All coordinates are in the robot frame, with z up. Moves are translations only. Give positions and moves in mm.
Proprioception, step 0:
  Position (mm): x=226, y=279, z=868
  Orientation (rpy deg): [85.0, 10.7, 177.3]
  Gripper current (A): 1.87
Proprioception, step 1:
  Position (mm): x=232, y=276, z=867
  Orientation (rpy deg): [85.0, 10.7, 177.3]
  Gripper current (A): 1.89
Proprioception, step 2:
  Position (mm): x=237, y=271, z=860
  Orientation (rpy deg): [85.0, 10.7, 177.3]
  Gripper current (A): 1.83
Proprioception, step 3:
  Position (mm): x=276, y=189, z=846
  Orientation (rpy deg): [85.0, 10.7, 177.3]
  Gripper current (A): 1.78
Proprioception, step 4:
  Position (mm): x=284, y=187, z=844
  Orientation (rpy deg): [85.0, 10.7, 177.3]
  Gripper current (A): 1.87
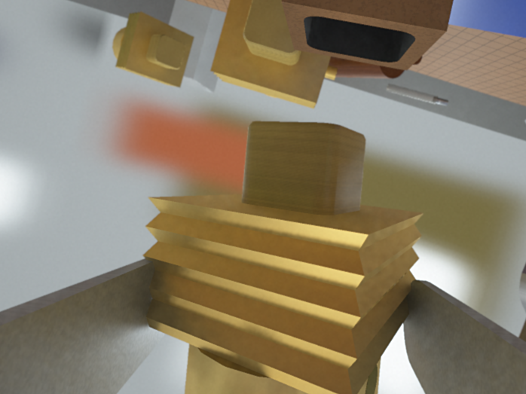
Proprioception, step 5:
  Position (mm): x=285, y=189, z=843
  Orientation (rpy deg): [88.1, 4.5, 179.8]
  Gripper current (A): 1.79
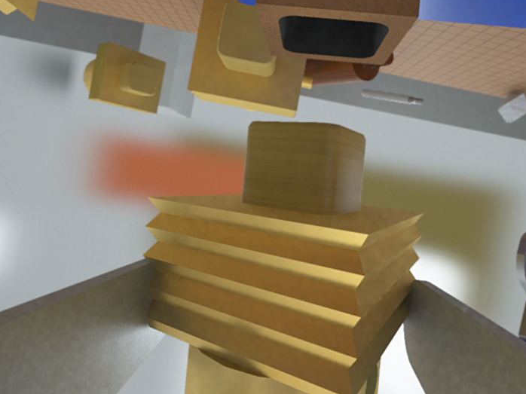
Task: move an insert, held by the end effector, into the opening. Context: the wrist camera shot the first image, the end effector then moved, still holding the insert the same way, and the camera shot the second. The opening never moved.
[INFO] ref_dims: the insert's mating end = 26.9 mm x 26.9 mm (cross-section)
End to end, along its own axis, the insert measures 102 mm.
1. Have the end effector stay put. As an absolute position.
x=285, y=189, z=843
